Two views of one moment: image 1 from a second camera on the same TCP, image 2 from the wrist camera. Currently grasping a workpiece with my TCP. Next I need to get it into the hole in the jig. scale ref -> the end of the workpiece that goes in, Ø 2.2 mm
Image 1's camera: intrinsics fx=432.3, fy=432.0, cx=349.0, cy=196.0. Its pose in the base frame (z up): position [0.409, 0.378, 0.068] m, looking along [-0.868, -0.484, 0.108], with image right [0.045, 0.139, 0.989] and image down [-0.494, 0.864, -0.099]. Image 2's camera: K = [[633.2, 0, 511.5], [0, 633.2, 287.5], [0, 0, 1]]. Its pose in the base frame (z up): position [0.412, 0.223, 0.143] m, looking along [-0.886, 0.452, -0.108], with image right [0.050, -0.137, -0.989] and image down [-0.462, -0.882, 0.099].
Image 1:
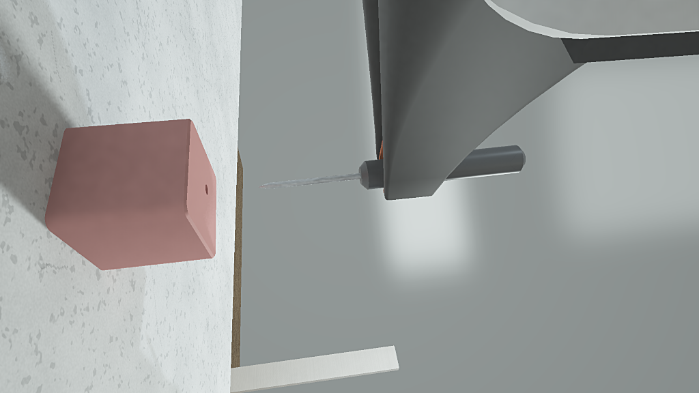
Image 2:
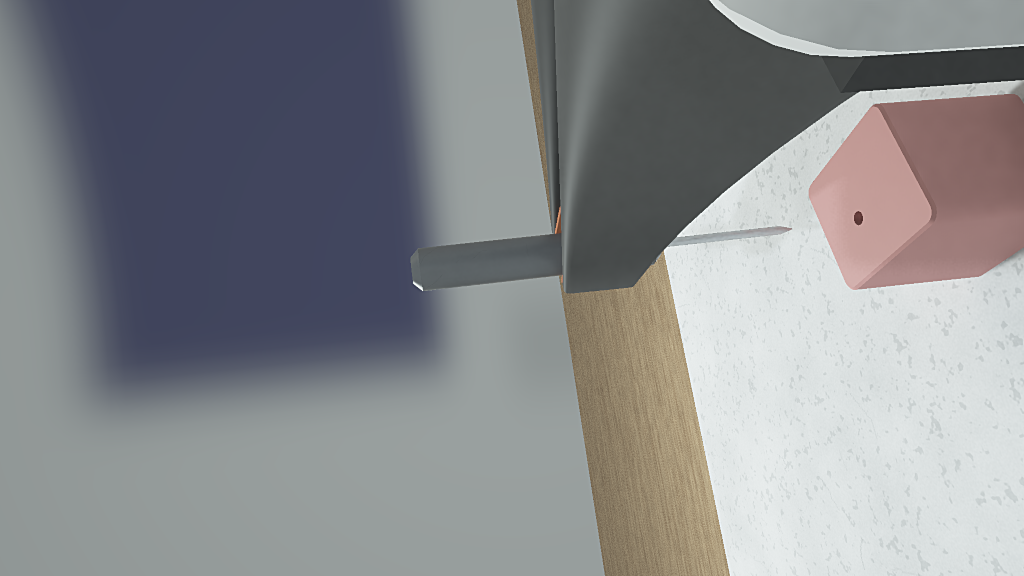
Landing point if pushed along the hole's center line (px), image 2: (854, 222)
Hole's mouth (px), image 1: (206, 189)
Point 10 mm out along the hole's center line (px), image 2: (821, 221)
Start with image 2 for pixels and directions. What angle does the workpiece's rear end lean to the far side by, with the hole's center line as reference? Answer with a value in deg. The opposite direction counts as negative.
-0.5
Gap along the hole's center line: 17.1 mm
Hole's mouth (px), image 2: (858, 218)
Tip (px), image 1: (258, 187)
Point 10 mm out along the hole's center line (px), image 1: (236, 186)
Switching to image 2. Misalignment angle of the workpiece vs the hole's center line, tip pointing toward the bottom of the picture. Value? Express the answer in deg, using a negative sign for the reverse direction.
-0.8
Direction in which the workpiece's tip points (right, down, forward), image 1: [-0.99, 0.11, -0.12]
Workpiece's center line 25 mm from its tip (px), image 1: (330, 179)
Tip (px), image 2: (792, 228)
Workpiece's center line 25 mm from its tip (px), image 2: (698, 239)
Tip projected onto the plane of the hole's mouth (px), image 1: (208, 191)
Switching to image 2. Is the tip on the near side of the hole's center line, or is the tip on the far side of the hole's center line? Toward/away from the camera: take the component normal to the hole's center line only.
Far side
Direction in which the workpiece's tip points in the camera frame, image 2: [0.99, -0.11, 0.12]
